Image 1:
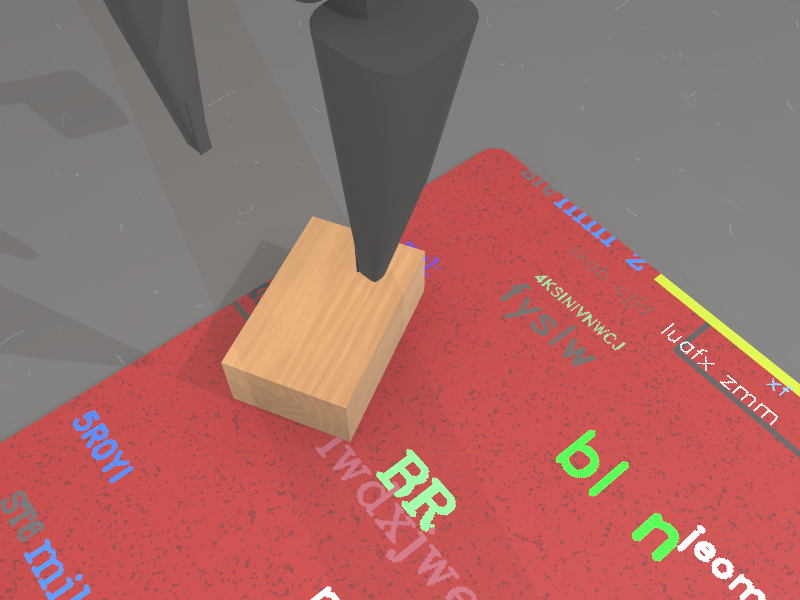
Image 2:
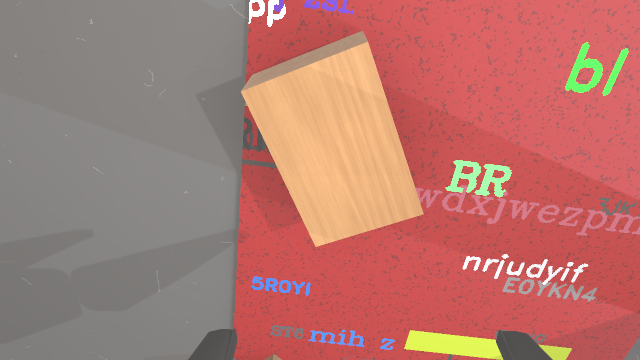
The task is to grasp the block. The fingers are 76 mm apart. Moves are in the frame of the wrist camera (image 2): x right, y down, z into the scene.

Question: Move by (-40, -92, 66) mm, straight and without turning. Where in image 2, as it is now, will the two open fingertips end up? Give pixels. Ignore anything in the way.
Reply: (178, 77) and (346, 75)

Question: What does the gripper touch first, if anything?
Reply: The block

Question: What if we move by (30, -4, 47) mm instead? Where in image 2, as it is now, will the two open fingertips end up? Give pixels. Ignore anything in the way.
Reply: (333, 281) and (521, 281)

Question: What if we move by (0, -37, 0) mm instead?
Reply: (236, 207) and (496, 206)

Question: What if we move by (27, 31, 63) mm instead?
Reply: (326, 351) and (498, 352)

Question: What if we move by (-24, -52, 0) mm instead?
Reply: (156, 159) and (415, 157)

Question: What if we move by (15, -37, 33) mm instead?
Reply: (295, 201) and (501, 201)

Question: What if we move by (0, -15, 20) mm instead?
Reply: (248, 270) and (472, 270)

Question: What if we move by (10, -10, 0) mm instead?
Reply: (270, 301) and (531, 302)
